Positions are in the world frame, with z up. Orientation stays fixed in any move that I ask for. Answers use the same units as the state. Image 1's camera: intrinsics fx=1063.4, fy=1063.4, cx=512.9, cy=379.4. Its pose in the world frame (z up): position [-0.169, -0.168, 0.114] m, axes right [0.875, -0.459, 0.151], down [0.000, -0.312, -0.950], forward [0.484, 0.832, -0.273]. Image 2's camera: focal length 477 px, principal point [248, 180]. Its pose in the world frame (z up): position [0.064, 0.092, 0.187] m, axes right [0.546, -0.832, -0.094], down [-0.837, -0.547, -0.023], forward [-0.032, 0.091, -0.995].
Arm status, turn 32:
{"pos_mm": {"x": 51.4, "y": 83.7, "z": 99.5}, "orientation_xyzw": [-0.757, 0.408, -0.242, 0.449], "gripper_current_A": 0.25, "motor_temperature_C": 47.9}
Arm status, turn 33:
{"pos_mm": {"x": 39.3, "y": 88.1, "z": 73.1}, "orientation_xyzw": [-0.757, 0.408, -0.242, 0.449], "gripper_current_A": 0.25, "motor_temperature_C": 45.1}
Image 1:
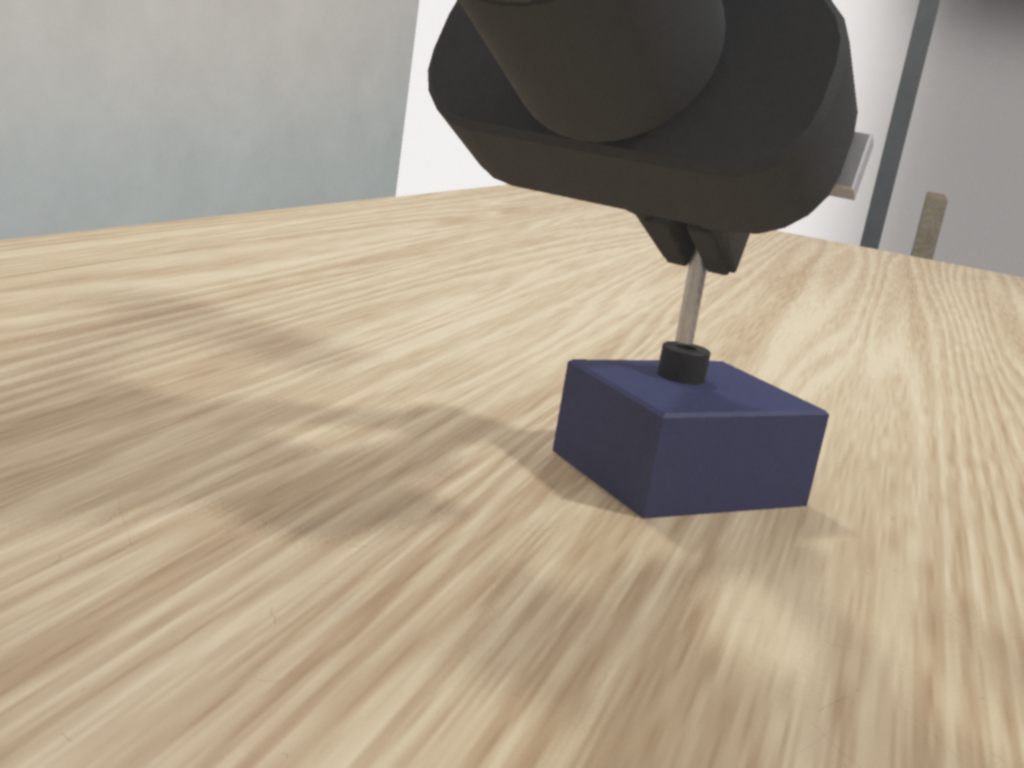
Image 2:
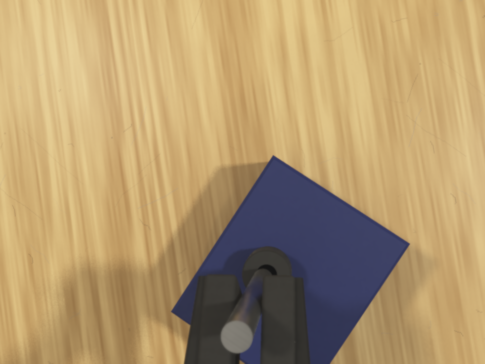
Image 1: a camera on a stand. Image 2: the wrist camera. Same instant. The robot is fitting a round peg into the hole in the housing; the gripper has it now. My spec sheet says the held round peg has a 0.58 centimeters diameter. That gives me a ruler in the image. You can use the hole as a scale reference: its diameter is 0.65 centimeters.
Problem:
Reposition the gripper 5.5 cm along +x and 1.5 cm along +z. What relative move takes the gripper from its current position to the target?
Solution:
{"x": 55.0, "y": 0.0, "z": 15.0}
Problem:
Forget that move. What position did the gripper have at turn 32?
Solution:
{"x": 51.4, "y": 83.7, "z": 99.5}
